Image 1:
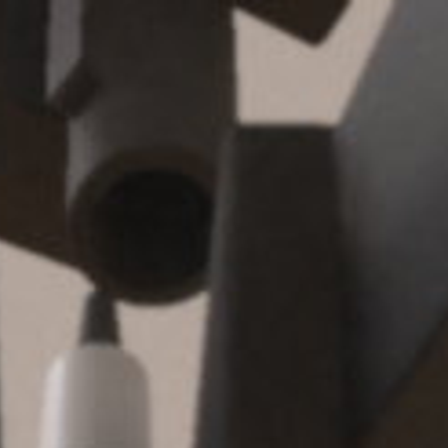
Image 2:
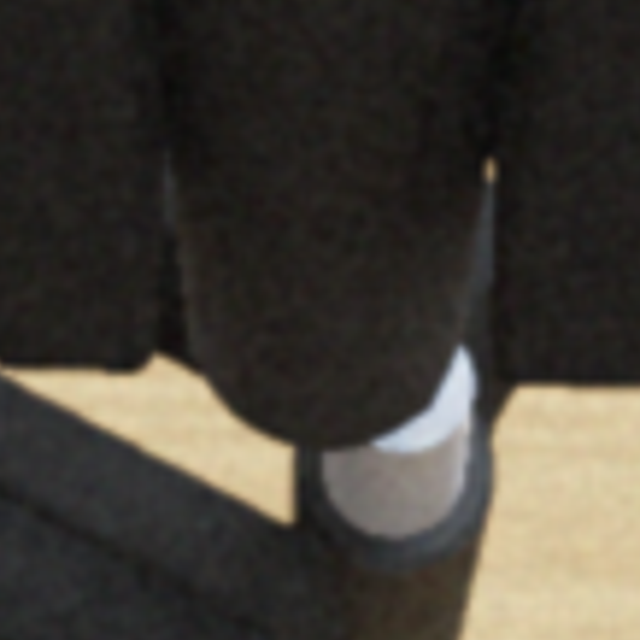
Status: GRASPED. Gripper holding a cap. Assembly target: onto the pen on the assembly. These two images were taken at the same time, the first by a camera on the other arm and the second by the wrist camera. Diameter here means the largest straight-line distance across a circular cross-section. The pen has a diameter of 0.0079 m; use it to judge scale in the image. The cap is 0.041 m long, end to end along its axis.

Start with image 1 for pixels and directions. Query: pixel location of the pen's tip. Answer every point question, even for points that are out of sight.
(100, 303)
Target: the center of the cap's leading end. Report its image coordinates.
(154, 232)
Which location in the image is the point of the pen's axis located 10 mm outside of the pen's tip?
(102, 211)
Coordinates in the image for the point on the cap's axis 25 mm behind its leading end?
(154, 23)
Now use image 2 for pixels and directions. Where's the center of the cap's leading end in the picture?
(325, 321)
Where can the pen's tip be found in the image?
(409, 317)
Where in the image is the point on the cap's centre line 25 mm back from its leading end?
(333, 53)
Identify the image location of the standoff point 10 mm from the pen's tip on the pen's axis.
(418, 228)
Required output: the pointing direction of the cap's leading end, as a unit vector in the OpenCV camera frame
[0.00, 0.15, 0.99]
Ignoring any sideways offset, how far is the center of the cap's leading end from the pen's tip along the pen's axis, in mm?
4.2 mm
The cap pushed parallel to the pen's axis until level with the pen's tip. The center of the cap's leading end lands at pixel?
(324, 356)
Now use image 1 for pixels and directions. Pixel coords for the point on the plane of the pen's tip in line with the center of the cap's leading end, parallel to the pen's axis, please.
(154, 272)
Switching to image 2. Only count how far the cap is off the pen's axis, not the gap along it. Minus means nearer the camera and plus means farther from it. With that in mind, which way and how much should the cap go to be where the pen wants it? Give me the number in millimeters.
+2.2 mm
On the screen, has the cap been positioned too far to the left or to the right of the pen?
It has been positioned too far to the left.
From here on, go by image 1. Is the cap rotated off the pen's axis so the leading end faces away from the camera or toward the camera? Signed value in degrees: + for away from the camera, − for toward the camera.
0
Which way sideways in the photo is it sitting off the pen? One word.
right
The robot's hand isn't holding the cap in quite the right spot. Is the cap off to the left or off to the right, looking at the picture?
It's off to the right.
